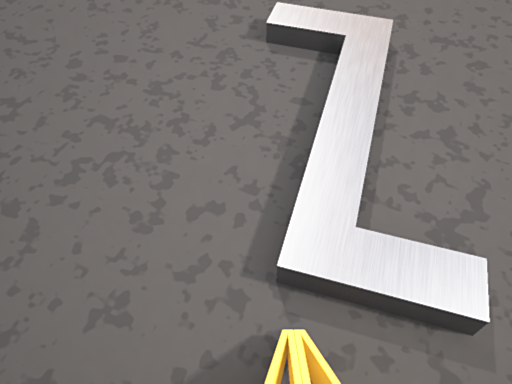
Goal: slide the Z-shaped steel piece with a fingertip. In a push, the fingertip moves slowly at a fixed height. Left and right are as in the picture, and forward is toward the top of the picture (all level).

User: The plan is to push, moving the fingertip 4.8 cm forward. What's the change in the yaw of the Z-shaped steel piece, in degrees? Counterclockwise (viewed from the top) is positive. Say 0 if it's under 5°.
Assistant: -7
